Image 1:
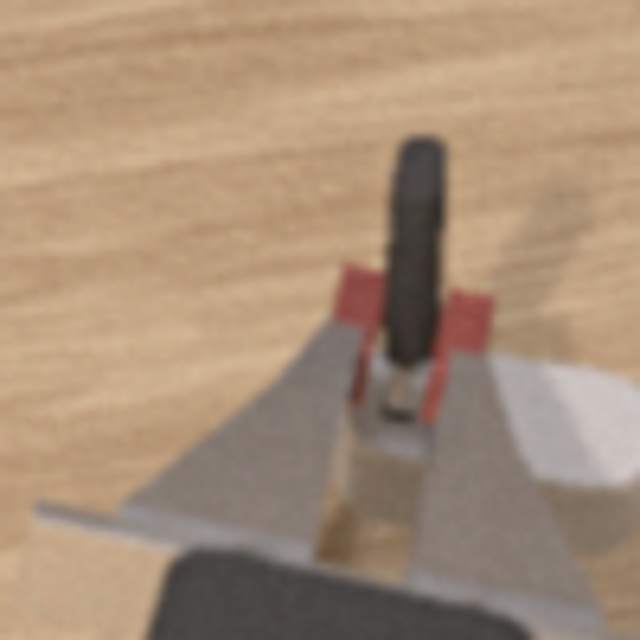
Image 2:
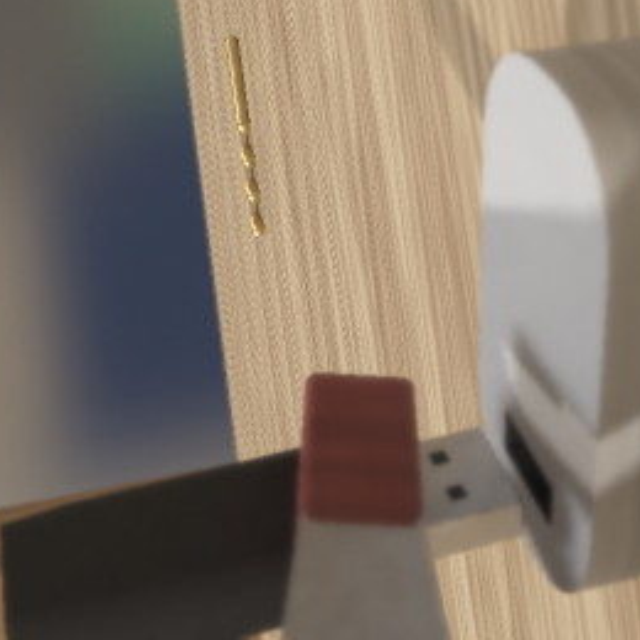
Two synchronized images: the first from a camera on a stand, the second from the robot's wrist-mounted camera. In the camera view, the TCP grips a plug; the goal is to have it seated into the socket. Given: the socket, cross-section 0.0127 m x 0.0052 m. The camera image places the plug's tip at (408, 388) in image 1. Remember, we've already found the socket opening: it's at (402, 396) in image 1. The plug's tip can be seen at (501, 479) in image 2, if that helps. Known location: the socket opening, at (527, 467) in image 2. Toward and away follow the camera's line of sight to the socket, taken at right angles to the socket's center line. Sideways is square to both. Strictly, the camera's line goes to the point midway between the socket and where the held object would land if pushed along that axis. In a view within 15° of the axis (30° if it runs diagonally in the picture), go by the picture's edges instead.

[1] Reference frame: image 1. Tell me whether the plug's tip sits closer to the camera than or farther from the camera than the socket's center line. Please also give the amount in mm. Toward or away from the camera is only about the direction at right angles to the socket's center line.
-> closer, 2.1 mm
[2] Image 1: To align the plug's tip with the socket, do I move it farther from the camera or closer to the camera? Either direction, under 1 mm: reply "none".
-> farther
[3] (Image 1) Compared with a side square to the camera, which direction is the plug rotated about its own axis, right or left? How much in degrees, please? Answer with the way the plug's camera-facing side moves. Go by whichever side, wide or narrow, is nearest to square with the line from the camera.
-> Can't tell exactly from this view: somewhere between 21.0° left and 11.0° right. A closer look or another angle would help.
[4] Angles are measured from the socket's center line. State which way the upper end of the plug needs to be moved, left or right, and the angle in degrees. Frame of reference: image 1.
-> Right, 3.0 degrees
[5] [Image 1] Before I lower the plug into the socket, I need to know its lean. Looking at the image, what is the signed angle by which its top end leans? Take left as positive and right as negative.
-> 3.0°
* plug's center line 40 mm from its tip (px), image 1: (417, 210)
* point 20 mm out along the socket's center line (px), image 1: (412, 309)
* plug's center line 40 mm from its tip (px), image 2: (109, 579)
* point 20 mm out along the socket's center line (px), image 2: (343, 505)
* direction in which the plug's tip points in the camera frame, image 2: [0.96, -0.17, 0.22]
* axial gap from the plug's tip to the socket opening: 3.8 mm
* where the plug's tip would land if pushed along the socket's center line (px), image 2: (535, 471)
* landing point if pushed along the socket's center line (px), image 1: (406, 405)
